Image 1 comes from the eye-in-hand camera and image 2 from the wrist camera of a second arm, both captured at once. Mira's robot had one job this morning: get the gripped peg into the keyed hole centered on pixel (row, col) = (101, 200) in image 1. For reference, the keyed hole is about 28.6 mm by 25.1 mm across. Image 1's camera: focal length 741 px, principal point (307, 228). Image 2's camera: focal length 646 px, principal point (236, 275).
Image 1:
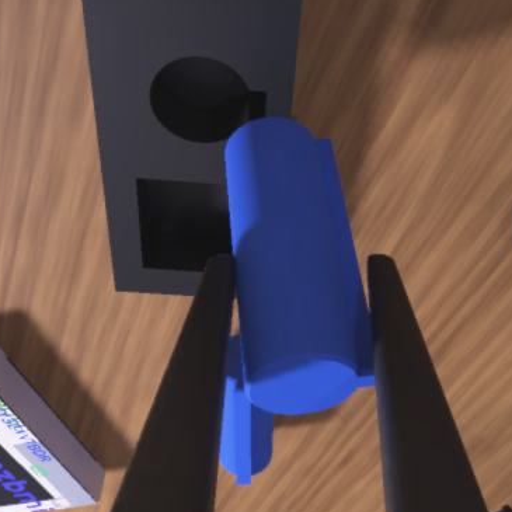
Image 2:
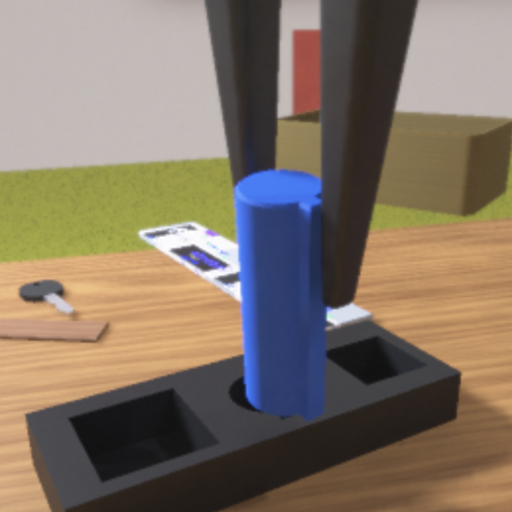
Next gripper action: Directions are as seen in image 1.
Tilt the gripped peg's rear end 8° left and 6° to the near side, pivoting on its tip. Twist it 6° clockwise, as seen from its rear end. Shift the gripped peg 18 mm left and 4 mm to the near side. Then push it straight in.
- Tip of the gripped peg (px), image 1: (270, 149)
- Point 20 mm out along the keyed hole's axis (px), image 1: (191, 150)
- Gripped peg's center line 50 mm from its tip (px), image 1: (294, 322)
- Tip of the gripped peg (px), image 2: (283, 391)
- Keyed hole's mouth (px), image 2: (267, 391)
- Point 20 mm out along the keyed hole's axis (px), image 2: (267, 335)
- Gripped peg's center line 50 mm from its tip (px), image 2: (281, 240)
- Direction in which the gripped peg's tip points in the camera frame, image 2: [0.05, 0.86, 0.51]
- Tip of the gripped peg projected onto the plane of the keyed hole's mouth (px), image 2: (283, 423)
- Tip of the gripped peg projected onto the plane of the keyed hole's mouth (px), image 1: (271, 124)
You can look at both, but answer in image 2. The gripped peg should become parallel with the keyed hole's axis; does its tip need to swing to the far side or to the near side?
Near side
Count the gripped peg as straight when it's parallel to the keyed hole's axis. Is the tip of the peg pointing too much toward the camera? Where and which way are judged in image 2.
No
